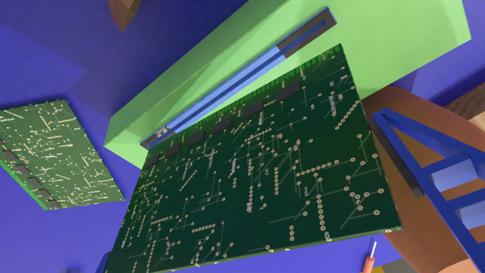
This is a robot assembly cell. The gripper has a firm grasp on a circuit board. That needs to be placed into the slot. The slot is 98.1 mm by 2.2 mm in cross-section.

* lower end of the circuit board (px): x=225, y=108
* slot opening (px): x=222, y=94
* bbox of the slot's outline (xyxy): [149, 22, 322, 145]
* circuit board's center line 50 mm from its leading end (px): x=209, y=211
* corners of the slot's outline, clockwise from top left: x=149, y=143, x=319, y=22, x=322, y=26, x=153, y=145
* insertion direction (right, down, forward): [-0.02, -0.70, 0.71]
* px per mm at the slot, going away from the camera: 1.8
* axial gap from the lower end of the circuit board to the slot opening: 10.2 mm
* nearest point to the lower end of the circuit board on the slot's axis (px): x=225, y=108
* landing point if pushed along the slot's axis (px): x=223, y=93

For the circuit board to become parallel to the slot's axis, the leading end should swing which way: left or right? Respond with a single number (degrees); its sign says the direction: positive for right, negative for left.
-11

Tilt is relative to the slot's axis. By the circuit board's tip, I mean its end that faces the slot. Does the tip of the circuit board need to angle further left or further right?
Further left

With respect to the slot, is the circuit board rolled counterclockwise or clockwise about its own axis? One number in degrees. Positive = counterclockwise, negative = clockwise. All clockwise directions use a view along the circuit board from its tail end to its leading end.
0
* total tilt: 11°
